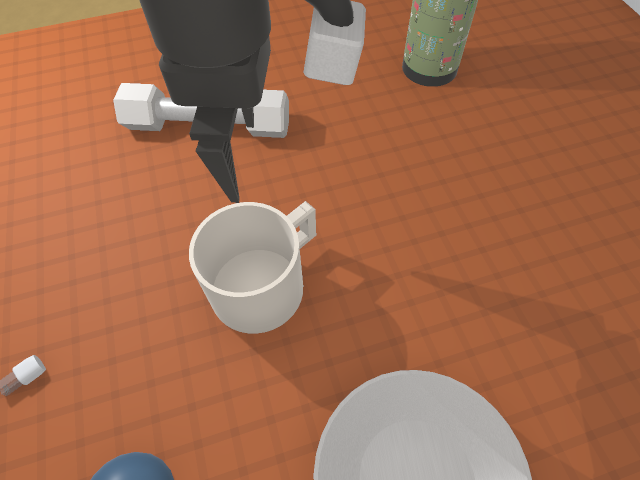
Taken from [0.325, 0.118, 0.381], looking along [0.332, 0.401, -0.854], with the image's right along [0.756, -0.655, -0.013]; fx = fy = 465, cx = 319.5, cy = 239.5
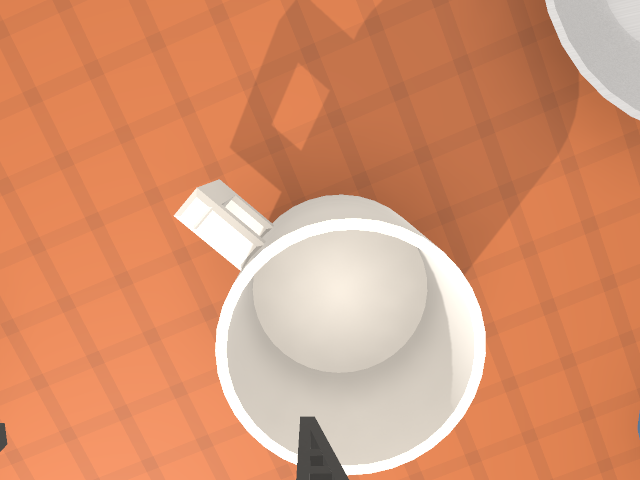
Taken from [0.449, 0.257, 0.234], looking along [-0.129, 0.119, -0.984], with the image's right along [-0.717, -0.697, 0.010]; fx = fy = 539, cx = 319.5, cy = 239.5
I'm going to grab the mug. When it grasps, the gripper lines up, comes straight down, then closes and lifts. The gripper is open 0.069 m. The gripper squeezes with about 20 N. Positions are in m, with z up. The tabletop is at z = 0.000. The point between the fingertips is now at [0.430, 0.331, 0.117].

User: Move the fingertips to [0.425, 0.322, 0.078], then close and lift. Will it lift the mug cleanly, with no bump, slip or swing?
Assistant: No.

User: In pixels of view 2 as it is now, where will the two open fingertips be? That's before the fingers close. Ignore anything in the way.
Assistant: [107, 356] and [333, 352]

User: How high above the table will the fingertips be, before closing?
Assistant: 0.078 m
